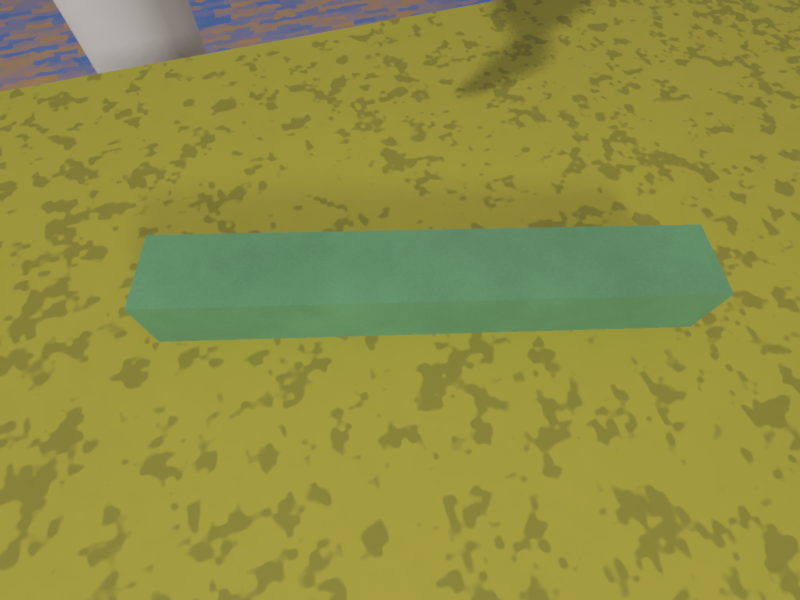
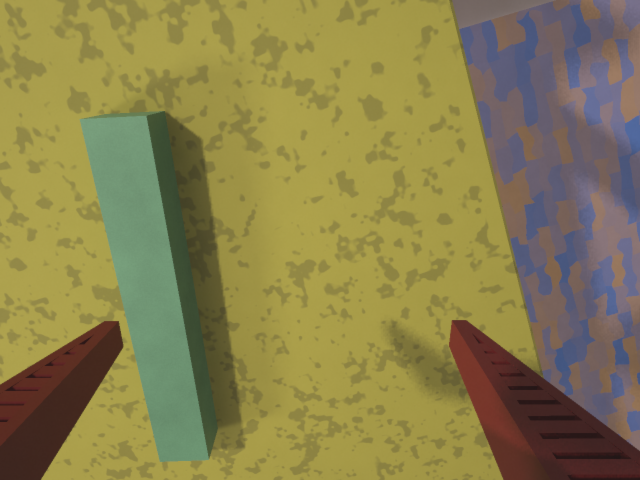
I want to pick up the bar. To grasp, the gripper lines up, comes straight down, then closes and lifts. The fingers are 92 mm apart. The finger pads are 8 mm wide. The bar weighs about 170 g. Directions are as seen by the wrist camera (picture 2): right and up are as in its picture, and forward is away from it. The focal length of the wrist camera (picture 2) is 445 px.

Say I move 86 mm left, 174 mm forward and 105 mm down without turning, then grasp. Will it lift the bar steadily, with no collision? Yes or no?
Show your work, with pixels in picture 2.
Open fingertips: (108, 435) and (245, 435)
Their height above the table: 12 mm
Way in: clear.
The fingers overlap it by 15 mm from their tips.
Width at the pads: 31 mm
Once gripped, the pads press on it head-on.
Weight: about 170 g
Center of mass: (162, 303), 101 mm horizontally from the middle of where it's gripped
The pads can hold that.
Answer: Yes
